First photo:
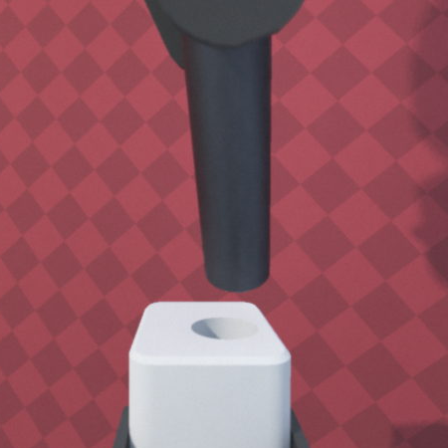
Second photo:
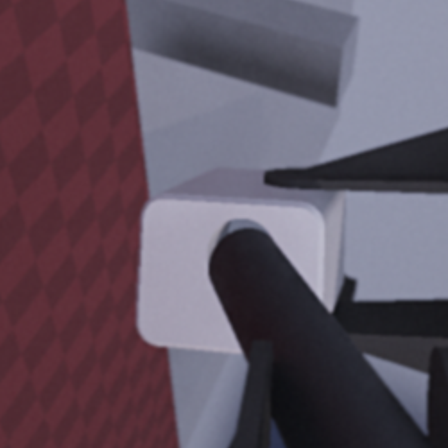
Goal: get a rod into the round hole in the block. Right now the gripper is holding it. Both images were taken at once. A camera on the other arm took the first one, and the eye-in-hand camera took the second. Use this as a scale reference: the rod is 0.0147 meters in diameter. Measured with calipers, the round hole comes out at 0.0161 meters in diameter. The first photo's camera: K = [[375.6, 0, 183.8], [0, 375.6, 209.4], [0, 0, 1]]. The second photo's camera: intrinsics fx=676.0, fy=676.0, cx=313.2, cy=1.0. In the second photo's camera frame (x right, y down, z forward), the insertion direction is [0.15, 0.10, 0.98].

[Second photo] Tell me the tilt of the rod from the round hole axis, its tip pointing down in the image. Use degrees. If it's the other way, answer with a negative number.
-7

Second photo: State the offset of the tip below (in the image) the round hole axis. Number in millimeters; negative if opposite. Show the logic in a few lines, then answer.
Tip at (243, 262), round hole at (241, 255)
Gap along the axis ≈ 13.6 mm
Pushed straight in, it lands at (259, 245)
Its miss has a component of 11.3 px up in the image
Scale that way ≈ 4.69 px/mm
Offset = 11.3 / 4.69 = 2.4 mm
Answer: -2.4

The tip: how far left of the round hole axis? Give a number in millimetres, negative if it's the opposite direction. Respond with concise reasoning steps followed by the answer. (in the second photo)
Tip at (243, 262), round hole at (241, 255)
Gap along the axis ≈ 13.6 mm
Pushed straight in, it lands at (259, 245)
Its miss has a component of 17.0 px right
Scale that way ≈ 4.42 px/mm
Offset = 17.0 / 4.42 = 3.8 mm
Answer: -3.8
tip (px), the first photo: (237, 274)
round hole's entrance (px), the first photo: (224, 327)
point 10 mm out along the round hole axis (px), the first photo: (224, 286)
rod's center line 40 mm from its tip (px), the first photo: (228, 98)
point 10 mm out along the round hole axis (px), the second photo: (229, 268)
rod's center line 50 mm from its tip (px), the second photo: (332, 409)
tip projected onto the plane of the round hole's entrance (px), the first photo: (237, 333)

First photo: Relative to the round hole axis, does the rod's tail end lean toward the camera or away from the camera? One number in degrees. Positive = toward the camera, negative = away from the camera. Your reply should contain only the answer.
29

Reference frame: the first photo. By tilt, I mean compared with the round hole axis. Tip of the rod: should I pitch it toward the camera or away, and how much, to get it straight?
Toward, 29°
